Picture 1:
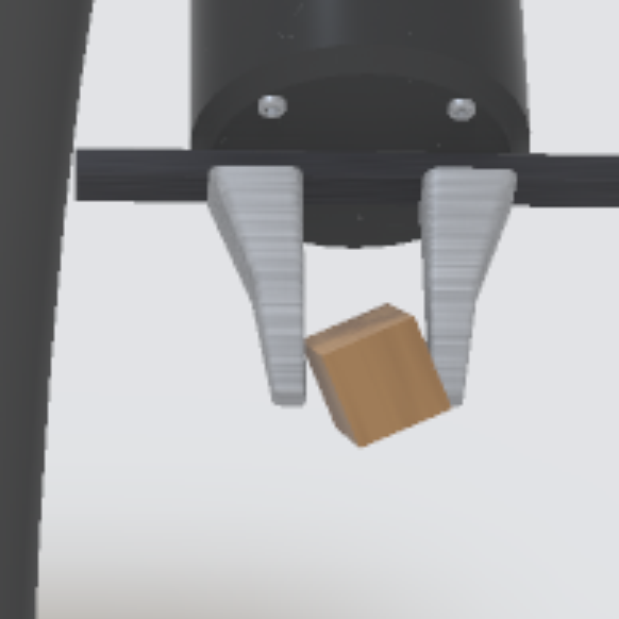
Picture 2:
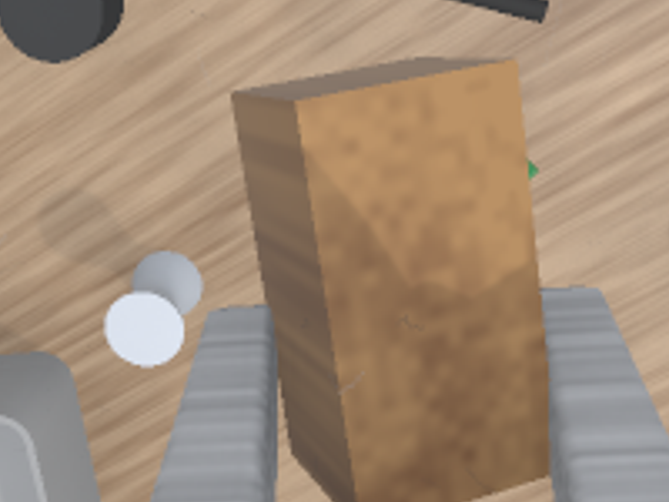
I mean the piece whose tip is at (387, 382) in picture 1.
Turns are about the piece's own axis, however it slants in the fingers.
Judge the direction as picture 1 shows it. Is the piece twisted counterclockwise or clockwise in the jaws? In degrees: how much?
23.2 degrees counterclockwise

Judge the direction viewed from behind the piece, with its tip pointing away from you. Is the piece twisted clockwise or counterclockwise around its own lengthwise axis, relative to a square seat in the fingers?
Clockwise
